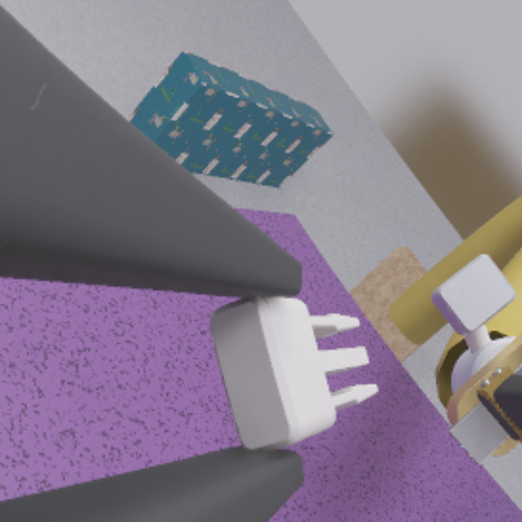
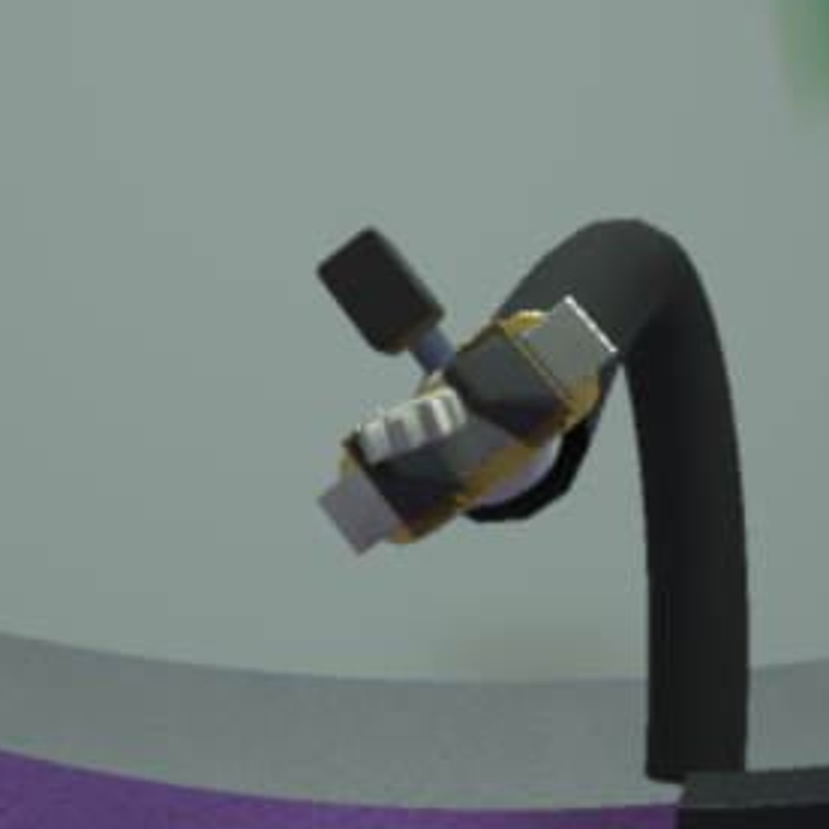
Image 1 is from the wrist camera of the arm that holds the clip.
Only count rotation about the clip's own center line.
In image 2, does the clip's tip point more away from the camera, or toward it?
Toward
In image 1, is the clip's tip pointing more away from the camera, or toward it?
Away
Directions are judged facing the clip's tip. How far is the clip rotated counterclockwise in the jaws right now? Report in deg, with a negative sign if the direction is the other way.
-17
